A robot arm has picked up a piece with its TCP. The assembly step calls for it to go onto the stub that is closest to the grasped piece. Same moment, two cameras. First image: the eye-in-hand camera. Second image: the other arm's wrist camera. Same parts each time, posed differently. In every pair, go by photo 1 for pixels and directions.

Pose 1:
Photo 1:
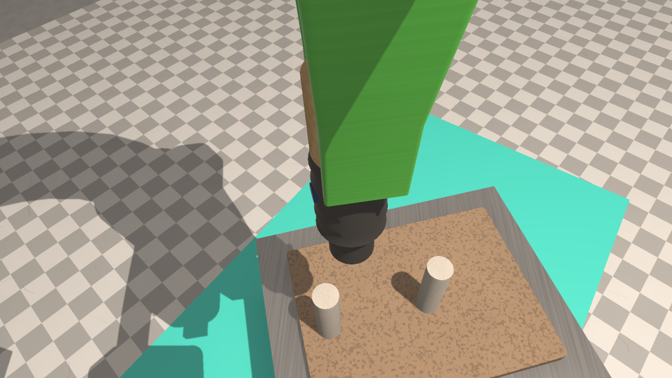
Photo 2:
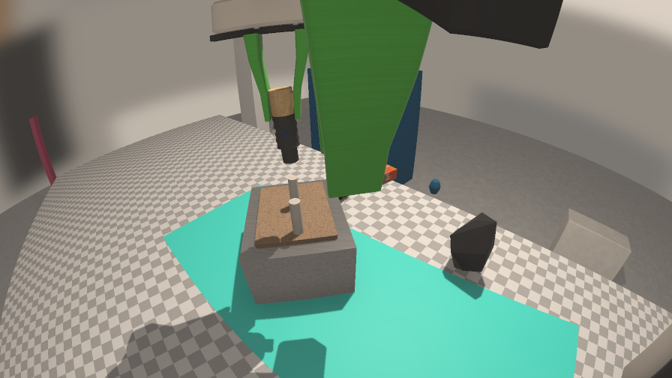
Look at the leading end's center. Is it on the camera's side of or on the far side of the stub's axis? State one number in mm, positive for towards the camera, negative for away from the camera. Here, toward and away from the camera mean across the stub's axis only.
-1.2
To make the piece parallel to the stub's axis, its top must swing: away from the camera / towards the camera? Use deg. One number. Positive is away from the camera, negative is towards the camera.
-3
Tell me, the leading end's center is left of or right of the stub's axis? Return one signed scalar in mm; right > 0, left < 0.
11.8
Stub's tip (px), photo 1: x=325, y=295
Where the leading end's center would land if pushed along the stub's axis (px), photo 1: x=351, y=291
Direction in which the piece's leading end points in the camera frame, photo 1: [0.04, 0.65, 0.76]

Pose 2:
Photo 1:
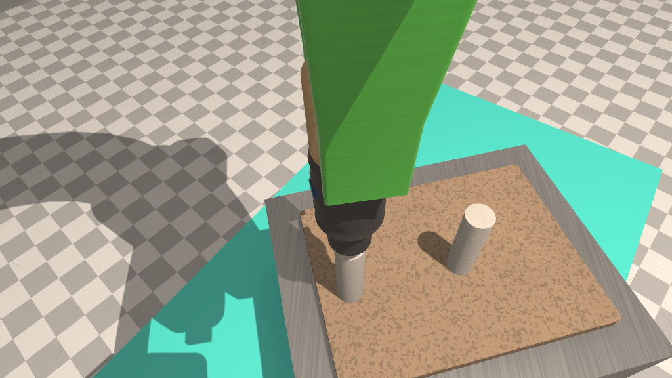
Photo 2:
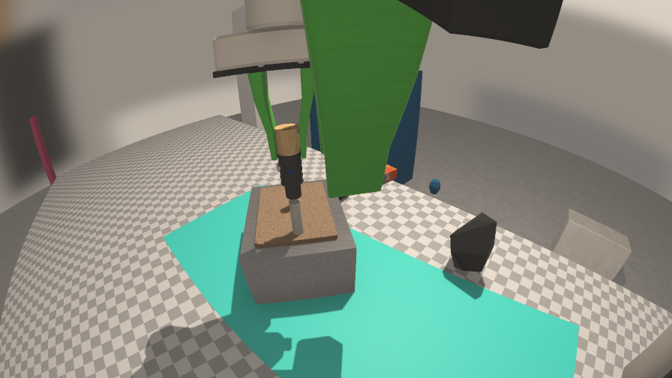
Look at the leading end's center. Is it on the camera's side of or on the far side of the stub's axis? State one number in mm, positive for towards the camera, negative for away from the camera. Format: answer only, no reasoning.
0.0
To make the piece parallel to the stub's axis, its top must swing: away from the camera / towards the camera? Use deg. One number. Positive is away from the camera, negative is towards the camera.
0
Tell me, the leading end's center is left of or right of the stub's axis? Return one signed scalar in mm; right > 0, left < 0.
0.0
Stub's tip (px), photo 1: x=349, y=246
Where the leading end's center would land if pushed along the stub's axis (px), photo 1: x=349, y=246
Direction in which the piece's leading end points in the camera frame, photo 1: [0.03, 0.61, 0.79]

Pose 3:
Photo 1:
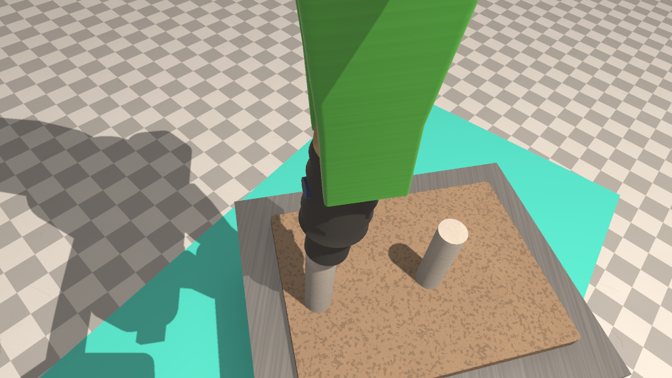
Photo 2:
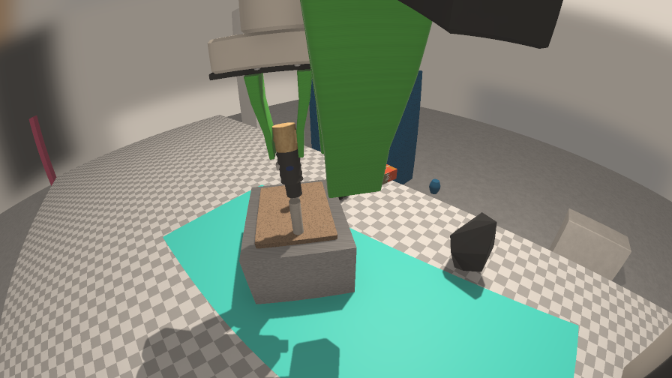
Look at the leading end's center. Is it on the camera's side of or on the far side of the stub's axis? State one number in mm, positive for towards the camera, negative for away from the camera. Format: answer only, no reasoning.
0.4
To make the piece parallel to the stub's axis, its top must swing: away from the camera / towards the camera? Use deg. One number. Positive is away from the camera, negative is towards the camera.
-5
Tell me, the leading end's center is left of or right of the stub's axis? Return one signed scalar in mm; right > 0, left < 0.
1.6
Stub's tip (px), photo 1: x=321, y=255
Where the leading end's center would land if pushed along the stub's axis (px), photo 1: x=325, y=256
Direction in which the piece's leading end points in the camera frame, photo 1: [-0.16, 0.67, 0.73]

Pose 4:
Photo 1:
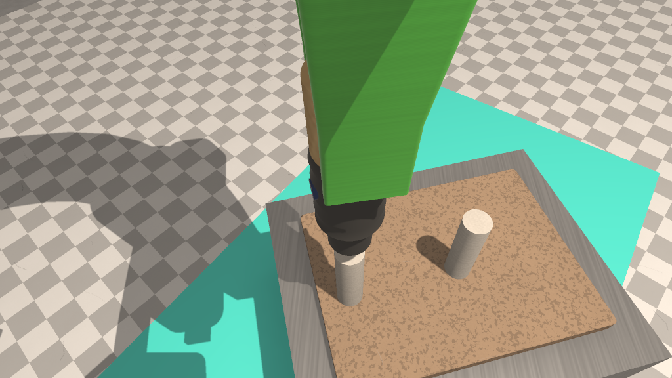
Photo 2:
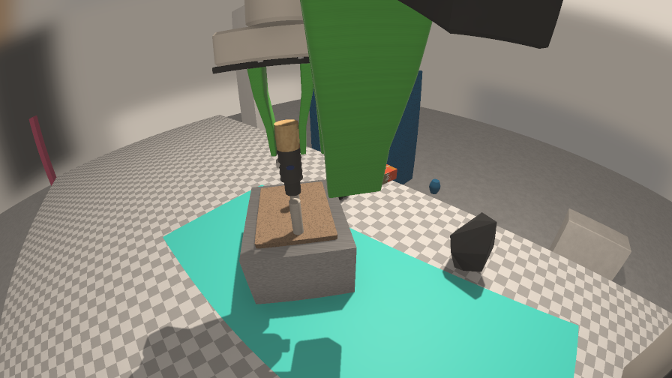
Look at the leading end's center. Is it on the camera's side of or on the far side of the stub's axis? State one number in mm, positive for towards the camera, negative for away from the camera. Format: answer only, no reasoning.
-0.2
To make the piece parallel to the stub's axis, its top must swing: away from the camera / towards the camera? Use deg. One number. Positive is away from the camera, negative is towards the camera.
0
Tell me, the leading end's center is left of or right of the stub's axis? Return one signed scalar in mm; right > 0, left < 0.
0.2
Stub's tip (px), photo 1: x=349, y=251
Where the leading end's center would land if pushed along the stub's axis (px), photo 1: x=349, y=250
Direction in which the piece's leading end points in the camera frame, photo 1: [0.03, 0.61, 0.79]

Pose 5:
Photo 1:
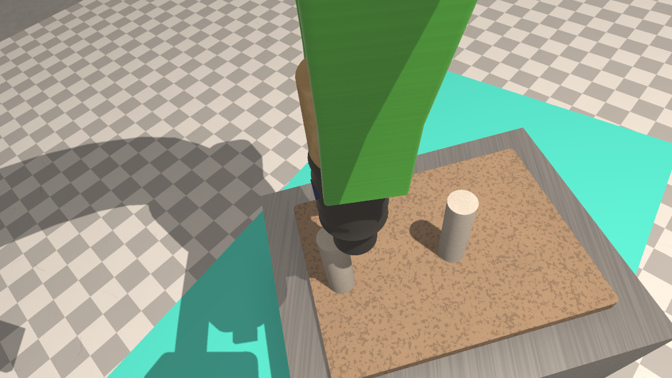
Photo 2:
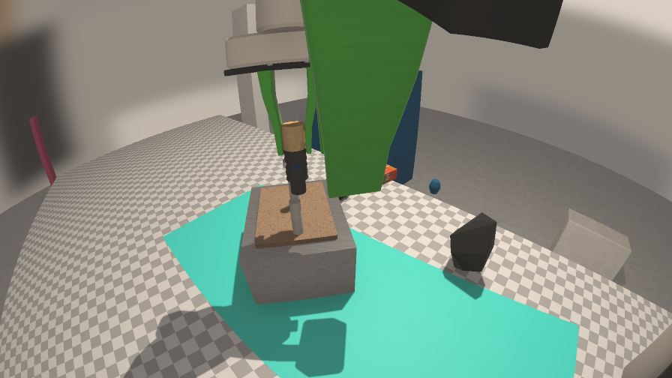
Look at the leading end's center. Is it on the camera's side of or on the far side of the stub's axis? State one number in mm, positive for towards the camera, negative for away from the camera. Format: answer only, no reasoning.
5.0
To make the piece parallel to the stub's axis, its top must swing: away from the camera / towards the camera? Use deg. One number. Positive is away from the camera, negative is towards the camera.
0
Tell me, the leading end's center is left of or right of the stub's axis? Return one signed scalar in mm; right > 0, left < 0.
9.1
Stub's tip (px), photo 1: x=331, y=237
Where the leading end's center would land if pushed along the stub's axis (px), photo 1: x=356, y=244
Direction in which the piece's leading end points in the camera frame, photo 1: [0.07, 0.60, 0.79]
